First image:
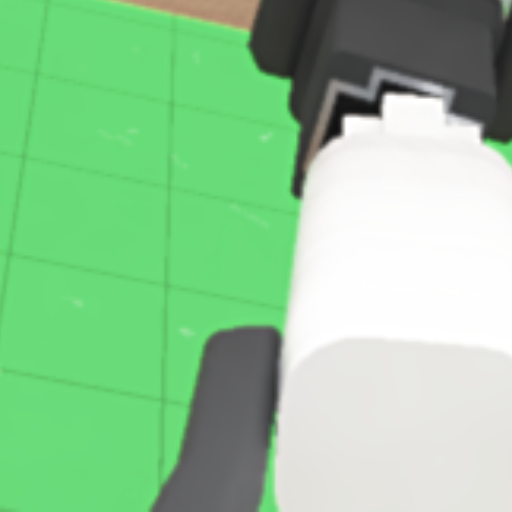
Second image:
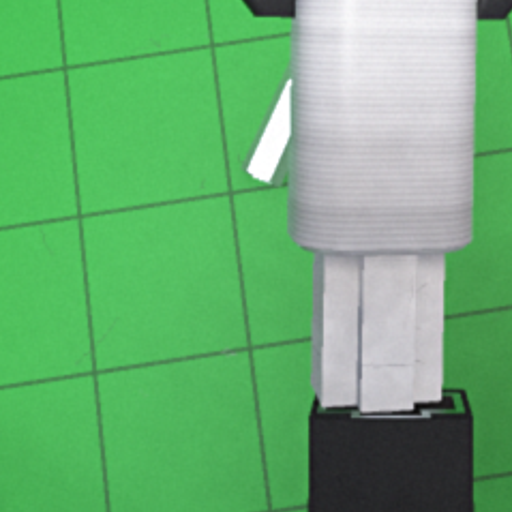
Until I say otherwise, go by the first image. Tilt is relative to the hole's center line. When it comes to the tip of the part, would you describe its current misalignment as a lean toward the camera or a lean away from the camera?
Away
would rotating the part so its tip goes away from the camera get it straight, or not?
no
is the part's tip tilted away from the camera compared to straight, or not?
yes
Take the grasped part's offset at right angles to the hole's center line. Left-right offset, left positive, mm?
-1.4 mm
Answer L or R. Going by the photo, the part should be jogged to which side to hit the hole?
L
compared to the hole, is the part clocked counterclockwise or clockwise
counterclockwise
